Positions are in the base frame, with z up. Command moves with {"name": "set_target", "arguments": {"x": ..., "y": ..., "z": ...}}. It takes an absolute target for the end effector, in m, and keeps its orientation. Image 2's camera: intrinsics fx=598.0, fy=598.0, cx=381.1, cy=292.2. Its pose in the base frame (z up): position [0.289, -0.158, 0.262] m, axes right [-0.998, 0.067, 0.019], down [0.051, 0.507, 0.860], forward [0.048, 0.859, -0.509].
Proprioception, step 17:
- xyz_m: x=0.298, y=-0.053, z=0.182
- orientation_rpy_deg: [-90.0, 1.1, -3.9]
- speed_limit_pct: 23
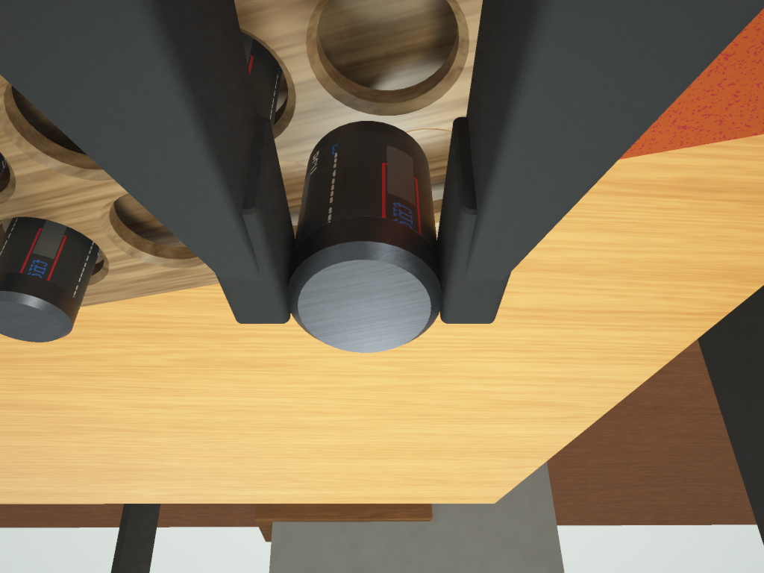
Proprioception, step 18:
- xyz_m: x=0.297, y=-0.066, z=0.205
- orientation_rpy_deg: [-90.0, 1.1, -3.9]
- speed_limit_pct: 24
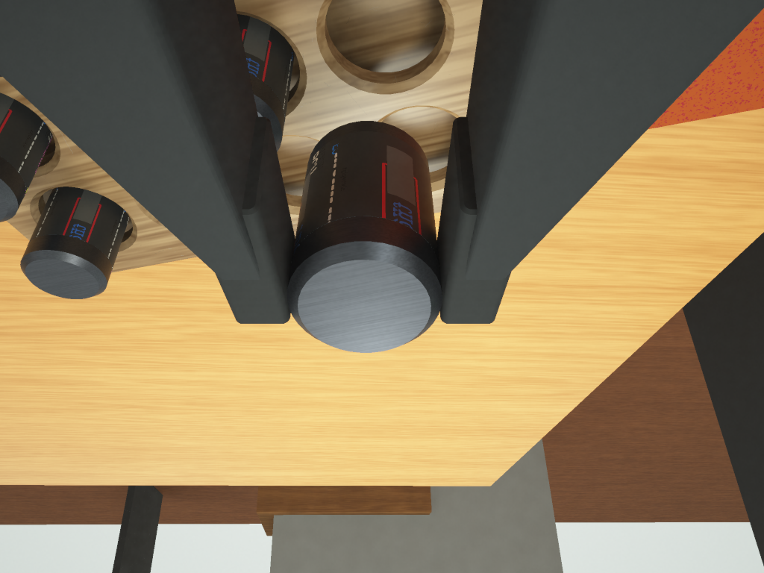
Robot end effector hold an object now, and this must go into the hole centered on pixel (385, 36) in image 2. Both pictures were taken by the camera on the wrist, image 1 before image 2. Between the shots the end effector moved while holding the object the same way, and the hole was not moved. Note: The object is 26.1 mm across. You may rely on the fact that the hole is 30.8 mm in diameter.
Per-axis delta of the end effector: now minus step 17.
x=-0.001, y=-0.013, z=0.023
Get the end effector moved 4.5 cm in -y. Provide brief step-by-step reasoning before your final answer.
Now at x=0.297, y=-0.066, z=0.205
Move by x=0.000, y=-0.045, z=0.000
x: 0.297 + 0.000 = 0.297
y: -0.066 - 0.045 = -0.111
z: 0.205 + 0.000 = 0.205
So: {"name": "set_target", "arguments": {"x": 0.297, "y": -0.111, "z": 0.205}}
